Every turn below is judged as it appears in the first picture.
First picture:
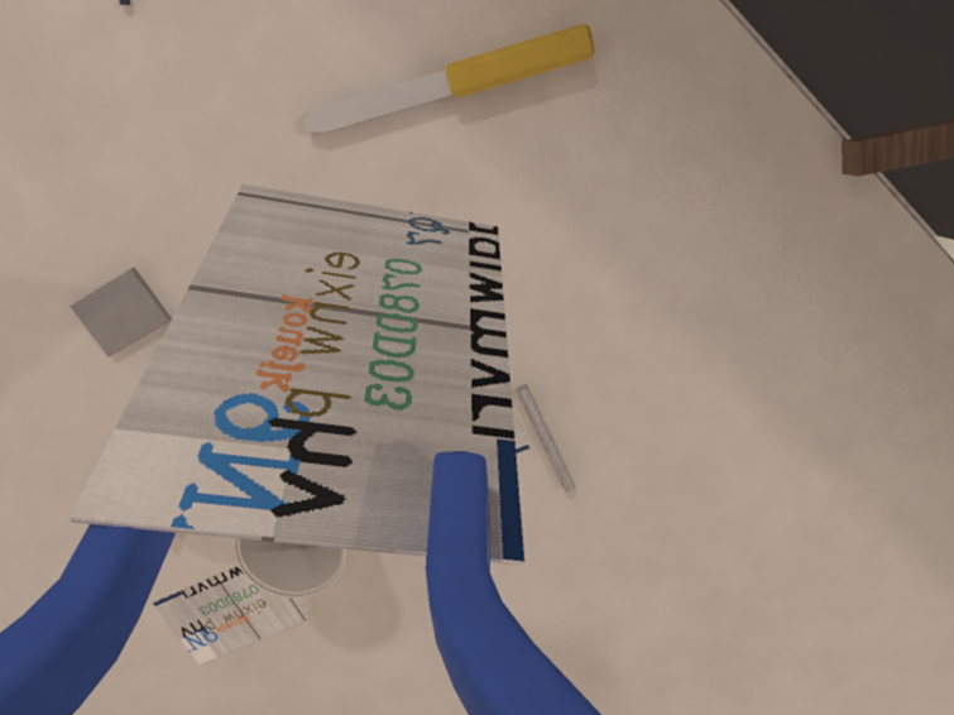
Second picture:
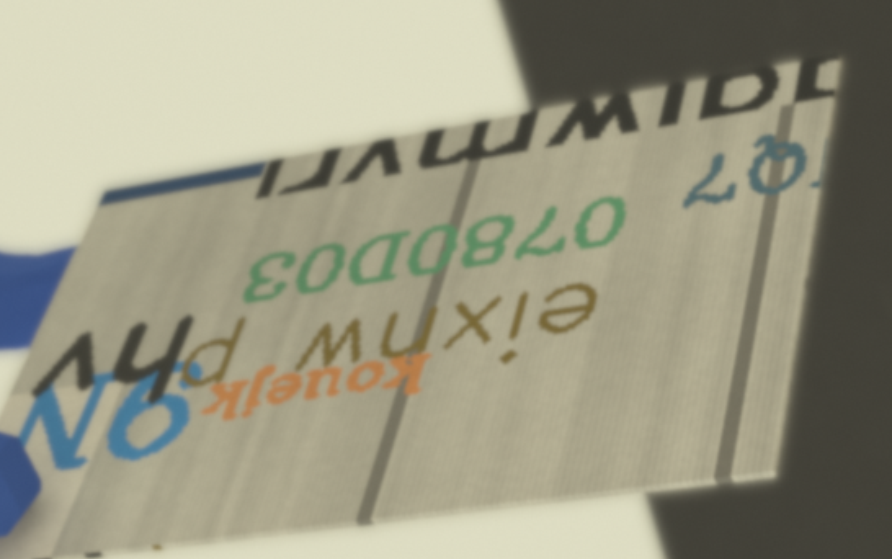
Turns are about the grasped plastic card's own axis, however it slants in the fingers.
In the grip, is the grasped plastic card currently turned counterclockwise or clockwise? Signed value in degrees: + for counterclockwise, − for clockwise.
-15
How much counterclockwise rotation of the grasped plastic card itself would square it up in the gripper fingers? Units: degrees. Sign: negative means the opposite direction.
15
